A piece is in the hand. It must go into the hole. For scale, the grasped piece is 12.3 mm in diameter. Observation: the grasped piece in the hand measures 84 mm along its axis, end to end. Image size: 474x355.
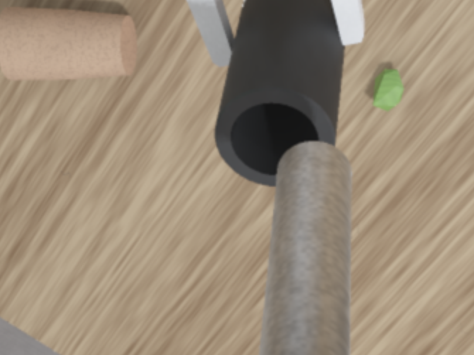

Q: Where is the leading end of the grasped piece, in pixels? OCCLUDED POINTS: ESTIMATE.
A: [314, 173]
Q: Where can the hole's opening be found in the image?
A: [274, 140]
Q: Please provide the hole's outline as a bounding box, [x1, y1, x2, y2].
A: [230, 102, 318, 175]
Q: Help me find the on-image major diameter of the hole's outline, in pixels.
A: 89
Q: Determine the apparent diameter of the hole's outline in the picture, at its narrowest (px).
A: 72
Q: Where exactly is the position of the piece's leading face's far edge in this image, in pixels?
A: [309, 203]
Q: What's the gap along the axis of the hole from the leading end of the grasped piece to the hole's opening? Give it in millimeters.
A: 15.6 mm
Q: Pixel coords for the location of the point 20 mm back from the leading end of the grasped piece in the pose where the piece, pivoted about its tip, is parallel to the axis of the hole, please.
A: [305, 255]
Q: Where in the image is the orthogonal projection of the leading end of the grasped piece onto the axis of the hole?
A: [265, 196]
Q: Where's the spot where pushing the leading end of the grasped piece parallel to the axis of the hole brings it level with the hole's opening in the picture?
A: [321, 117]
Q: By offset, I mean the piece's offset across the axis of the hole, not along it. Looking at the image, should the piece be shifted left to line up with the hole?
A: Yes
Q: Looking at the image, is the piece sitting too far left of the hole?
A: No
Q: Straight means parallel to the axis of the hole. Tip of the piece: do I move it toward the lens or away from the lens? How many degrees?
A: Toward the lens, 5°
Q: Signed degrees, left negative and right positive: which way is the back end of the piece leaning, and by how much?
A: +2°
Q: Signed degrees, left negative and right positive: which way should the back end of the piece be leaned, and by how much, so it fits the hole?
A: -2°
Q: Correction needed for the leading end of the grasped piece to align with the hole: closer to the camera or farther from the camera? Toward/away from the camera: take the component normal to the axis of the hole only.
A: farther
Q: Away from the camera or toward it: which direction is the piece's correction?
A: Away from the camera.
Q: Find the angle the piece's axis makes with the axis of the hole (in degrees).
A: 5
